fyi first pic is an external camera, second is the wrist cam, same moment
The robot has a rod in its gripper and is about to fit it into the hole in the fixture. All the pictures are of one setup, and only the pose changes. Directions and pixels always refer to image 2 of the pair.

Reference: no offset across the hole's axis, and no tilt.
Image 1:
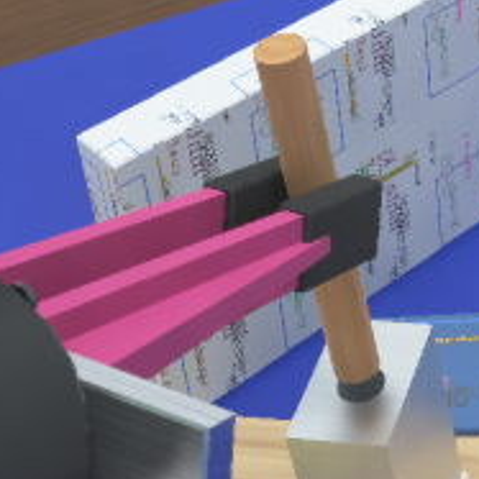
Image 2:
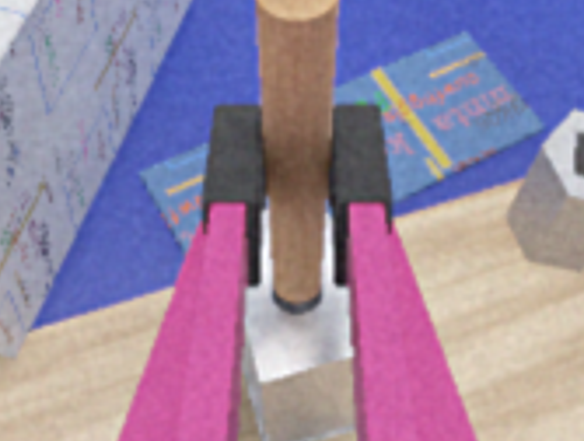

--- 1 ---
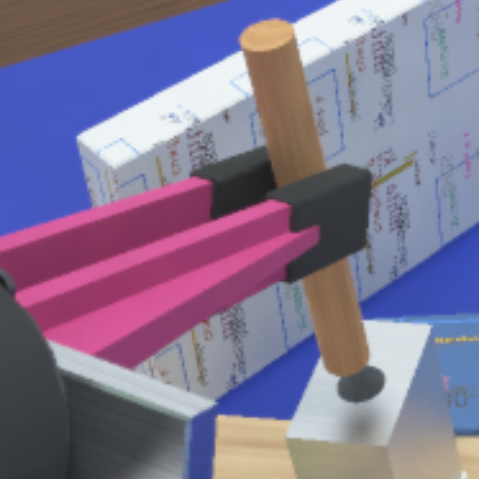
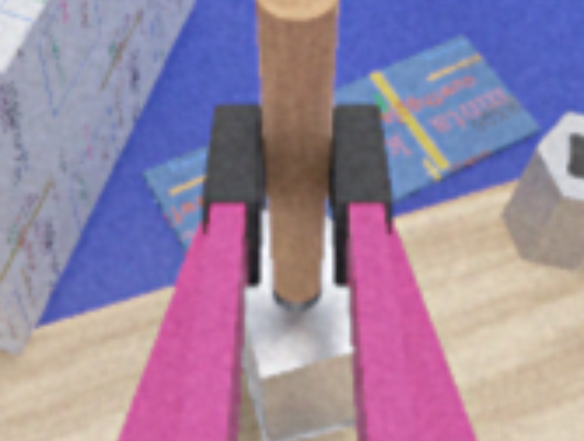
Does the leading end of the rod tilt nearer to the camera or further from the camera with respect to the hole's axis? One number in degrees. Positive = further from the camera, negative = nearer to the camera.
0
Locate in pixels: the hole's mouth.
(296, 287)
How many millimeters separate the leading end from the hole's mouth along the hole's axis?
9.8 mm

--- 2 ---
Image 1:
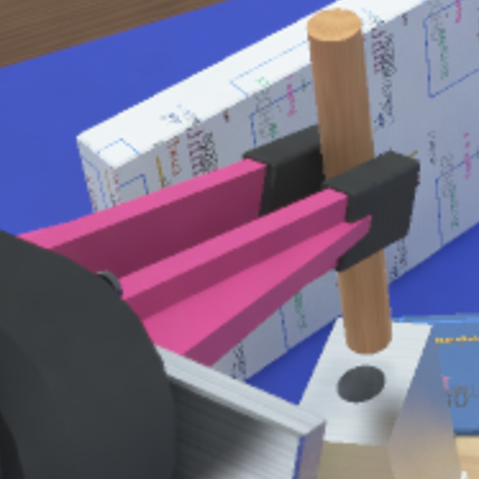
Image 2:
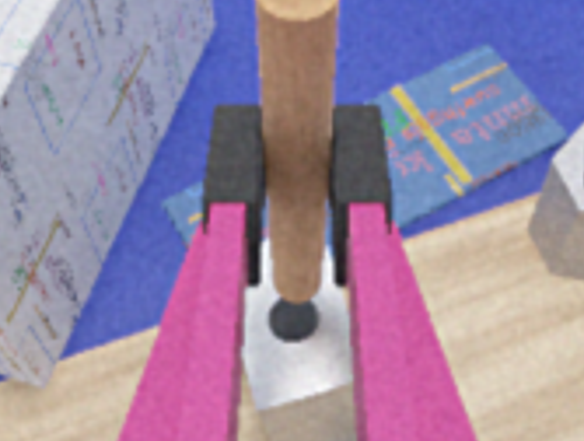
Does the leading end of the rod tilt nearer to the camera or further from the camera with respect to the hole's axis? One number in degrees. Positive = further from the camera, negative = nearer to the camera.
+2
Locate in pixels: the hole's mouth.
(293, 318)
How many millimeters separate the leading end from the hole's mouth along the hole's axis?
11.3 mm

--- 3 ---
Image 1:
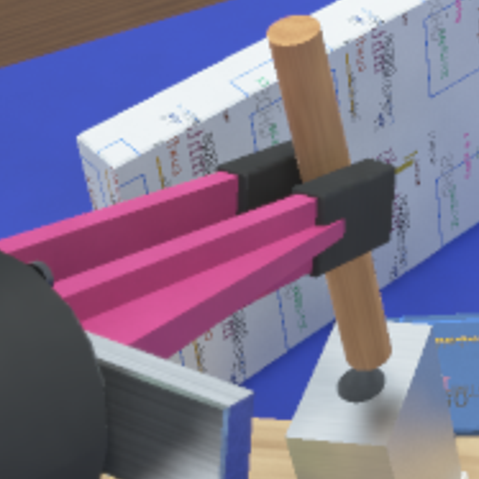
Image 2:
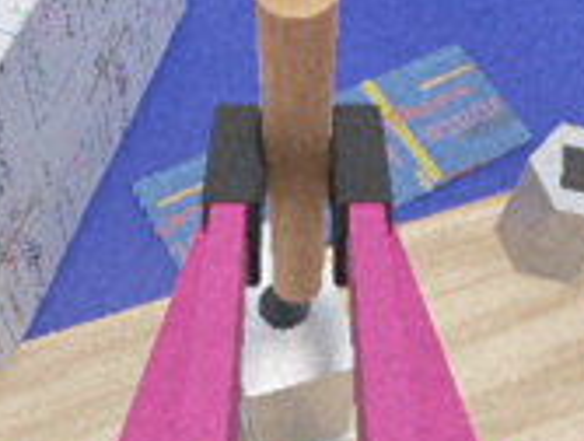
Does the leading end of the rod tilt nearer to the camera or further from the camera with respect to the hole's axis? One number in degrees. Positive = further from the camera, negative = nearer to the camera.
0
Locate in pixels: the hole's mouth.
(283, 304)
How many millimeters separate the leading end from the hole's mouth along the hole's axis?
8.6 mm

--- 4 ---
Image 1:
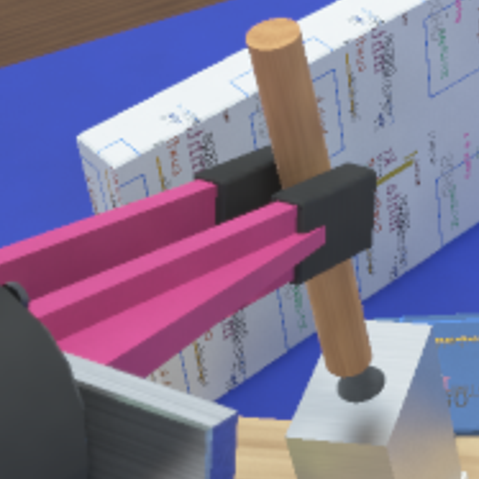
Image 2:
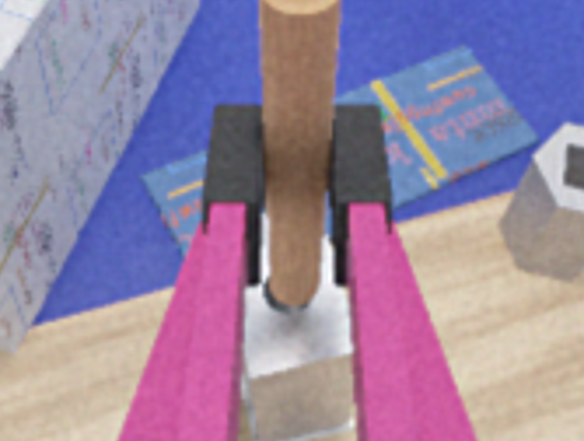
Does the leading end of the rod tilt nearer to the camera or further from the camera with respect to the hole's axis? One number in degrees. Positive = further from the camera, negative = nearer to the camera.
0
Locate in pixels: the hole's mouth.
(288, 289)
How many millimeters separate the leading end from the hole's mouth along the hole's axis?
11.0 mm

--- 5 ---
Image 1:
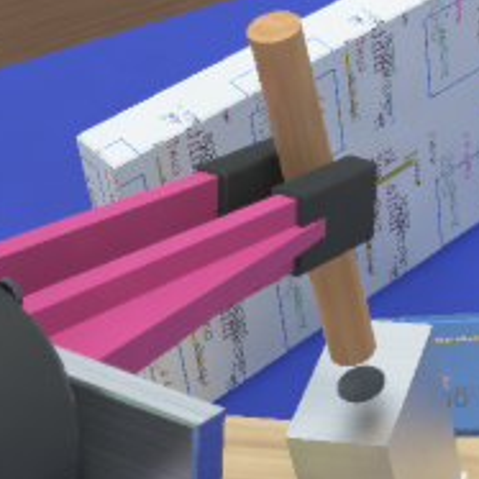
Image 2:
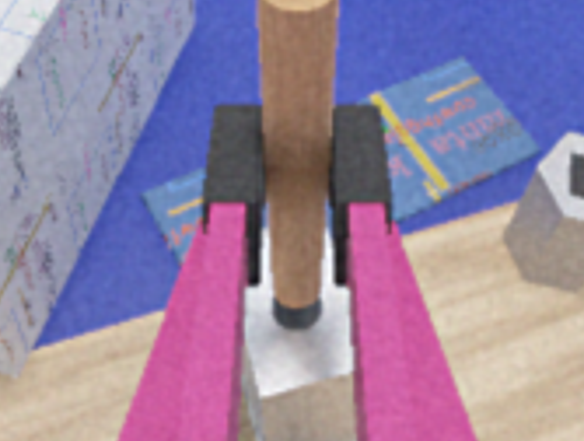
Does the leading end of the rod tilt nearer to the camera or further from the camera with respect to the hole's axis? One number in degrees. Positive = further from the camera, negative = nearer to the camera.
0
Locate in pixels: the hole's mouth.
(296, 306)
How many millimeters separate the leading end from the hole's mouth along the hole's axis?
10.2 mm
